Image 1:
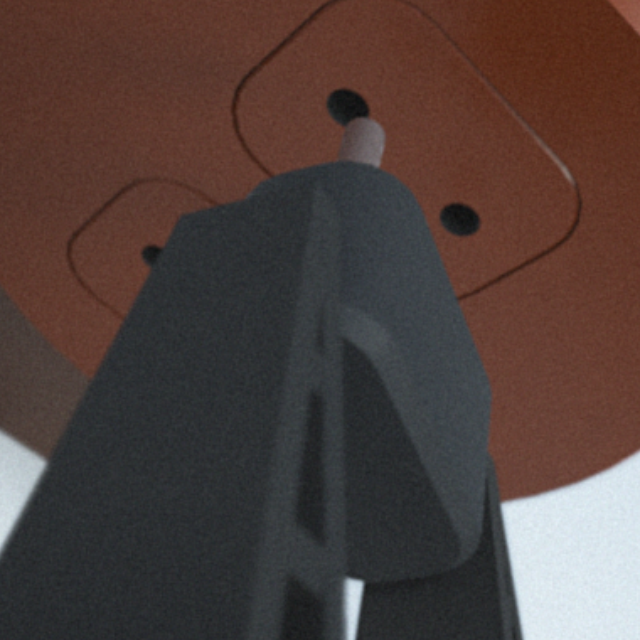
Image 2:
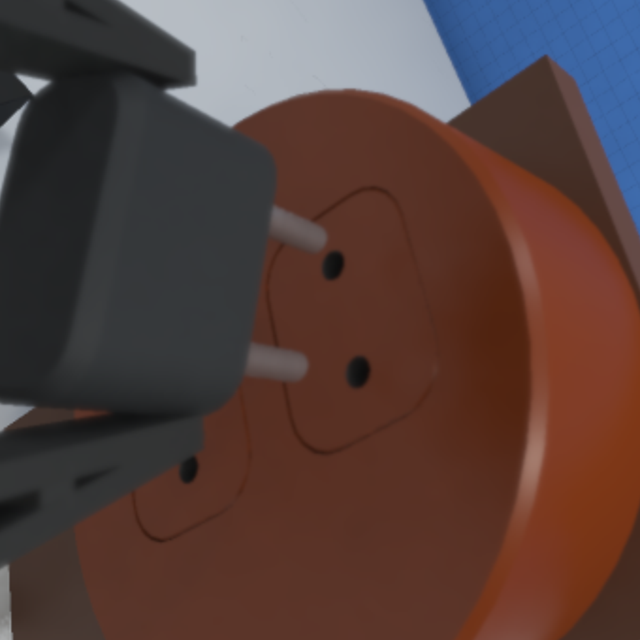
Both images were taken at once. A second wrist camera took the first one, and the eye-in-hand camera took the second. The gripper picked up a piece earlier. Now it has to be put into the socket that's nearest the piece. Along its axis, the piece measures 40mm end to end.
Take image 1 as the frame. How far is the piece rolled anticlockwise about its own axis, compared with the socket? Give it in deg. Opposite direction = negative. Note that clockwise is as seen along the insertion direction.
-25
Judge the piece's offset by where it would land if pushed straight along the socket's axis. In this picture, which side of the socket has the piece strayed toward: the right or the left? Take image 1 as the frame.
It has strayed toward the right.
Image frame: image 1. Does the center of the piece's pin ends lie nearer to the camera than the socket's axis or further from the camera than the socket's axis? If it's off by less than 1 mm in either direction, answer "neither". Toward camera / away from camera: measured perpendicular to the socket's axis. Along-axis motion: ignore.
nearer
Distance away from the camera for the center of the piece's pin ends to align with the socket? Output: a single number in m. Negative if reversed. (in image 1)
+0.002
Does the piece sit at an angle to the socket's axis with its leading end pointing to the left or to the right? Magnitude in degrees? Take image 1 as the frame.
left, 6°
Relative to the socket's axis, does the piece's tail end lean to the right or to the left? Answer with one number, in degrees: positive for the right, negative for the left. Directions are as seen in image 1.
+6
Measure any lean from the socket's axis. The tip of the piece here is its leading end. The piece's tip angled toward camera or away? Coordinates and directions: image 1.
away
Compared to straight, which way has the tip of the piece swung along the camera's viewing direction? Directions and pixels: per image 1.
Away from the camera
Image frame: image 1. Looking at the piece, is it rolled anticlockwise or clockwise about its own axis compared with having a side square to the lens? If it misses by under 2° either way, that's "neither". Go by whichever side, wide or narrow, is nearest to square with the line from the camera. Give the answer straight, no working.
anticlockwise
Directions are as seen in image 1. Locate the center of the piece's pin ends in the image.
(395, 207)
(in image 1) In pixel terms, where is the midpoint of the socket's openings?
(405, 166)
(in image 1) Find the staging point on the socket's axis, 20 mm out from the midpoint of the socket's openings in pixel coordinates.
(360, 278)
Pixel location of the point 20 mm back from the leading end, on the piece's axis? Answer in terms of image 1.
(372, 323)
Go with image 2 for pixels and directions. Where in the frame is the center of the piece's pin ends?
(307, 302)
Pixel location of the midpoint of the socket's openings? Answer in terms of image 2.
(345, 317)
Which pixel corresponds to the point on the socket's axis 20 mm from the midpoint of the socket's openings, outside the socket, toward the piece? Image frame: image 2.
(235, 295)
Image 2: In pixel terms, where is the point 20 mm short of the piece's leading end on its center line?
(199, 271)
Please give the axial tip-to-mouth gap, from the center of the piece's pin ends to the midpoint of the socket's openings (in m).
0.009 m
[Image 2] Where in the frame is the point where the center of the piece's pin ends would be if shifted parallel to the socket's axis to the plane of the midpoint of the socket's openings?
(352, 312)
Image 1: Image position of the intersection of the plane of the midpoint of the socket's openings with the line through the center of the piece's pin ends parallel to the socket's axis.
(415, 159)
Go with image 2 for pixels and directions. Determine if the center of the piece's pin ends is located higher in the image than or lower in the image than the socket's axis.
higher
